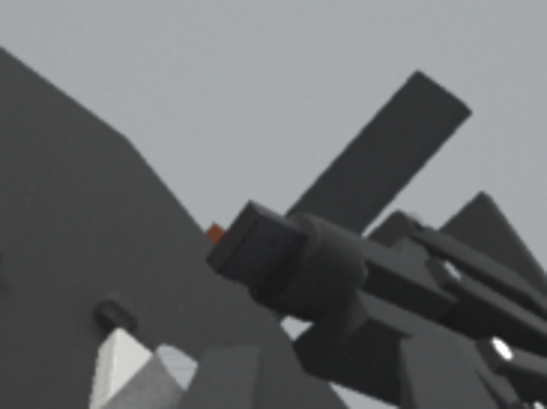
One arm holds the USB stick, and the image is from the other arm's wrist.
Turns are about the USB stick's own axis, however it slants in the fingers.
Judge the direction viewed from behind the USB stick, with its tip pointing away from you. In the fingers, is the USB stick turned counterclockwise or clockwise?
clockwise

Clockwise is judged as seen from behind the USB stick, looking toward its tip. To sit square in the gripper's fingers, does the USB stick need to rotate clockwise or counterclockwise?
counterclockwise

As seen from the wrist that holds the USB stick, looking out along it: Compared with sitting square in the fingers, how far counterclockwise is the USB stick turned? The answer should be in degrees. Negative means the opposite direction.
-13

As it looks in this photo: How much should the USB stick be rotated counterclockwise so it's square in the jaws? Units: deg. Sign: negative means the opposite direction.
-13
